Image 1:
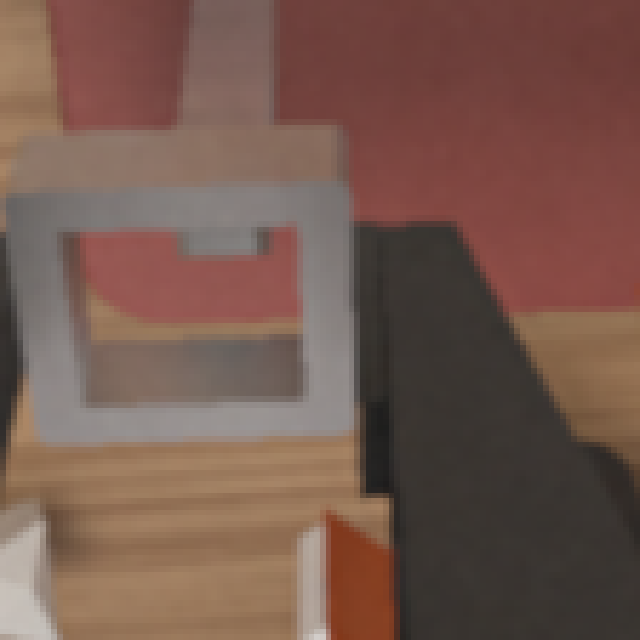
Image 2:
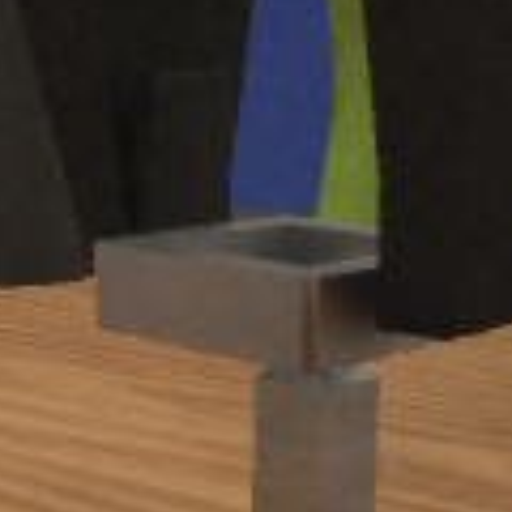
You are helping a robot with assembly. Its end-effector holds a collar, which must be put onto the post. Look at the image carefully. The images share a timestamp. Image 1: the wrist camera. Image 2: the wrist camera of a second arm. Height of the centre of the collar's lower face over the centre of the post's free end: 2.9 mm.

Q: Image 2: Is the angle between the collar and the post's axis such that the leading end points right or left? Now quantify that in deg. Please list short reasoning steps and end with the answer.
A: Leading end at (295, 329)
10 mm back along its center line: (297, 219)
If it were straight, that would be at (296, 219)
The difference has a component of 0.4 px right
At about 11.26 px/mm, that's 0.4 / 11.26 = 0.0 mm
Its back end leans asin(0.0 / 10) = 0° that way
=> 0°
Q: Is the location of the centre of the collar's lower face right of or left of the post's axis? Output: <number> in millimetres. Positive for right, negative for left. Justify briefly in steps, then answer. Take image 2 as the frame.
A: Leading end at (295, 329), post at (316, 364)
Gap along the axis ≈ 2.9 mm
Pushed straight on, it lands at (294, 361)
Its miss has a component of 21.9 px left
Scale that way ≈ 11.09 px/mm
Offset = 21.9 / 11.09 = 2.0 mm
=> -2.0
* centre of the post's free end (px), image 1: (220, 228)
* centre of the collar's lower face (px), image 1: (192, 255)
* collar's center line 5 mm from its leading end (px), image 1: (188, 295)
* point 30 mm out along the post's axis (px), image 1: (199, 505)
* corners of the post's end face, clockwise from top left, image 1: (183, 201), (253, 199), (256, 253), (188, 255)
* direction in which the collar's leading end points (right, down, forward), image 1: [-0.03, -0.48, 0.88]
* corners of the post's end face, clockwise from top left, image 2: (270, 364), (313, 355), (362, 364), (320, 375)
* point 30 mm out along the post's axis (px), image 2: (322, 23)
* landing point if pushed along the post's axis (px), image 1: (194, 232)
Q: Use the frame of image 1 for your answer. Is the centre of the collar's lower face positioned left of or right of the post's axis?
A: left
